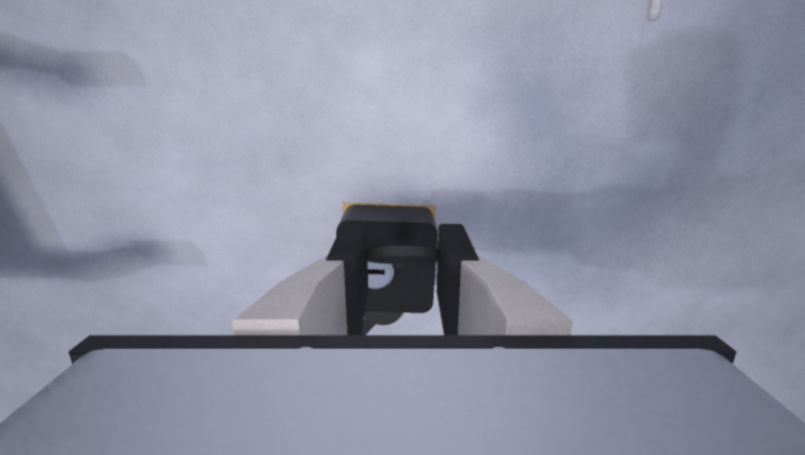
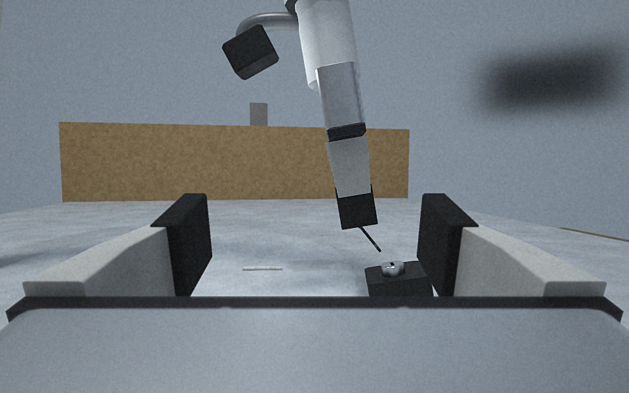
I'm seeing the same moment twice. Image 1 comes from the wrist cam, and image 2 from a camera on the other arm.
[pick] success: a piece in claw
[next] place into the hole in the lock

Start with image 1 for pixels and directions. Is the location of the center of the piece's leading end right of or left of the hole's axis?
right

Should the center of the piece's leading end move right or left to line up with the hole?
left

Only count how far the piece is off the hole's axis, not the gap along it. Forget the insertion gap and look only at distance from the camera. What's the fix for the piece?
Move it away from the camera.

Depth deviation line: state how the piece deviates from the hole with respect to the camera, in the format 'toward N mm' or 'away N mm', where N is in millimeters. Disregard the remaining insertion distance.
toward 7.1 mm

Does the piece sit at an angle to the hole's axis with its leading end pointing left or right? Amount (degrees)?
3 degrees right

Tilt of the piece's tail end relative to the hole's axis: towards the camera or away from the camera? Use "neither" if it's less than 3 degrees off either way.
towards

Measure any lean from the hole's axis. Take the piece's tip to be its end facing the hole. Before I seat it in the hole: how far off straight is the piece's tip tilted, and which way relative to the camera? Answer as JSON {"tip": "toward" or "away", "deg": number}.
{"tip": "away", "deg": 29}
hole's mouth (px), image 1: (374, 271)
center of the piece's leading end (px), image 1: (403, 266)
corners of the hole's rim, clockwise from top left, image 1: (363, 268), (384, 269), (384, 274), (363, 274)
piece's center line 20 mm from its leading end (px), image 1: (402, 261)
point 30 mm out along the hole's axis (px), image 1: (368, 305)
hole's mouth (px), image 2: (392, 263)
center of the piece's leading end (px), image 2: (380, 251)
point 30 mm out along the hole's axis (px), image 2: (385, 224)
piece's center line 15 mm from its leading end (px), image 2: (368, 236)
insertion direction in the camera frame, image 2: [0.17, 0.98, 0.06]
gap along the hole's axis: 7.8 mm
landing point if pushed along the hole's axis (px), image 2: (381, 261)
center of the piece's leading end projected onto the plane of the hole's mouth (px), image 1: (403, 259)

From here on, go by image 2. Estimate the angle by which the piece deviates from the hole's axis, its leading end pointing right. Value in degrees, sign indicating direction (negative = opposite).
29

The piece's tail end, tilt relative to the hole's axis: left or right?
left
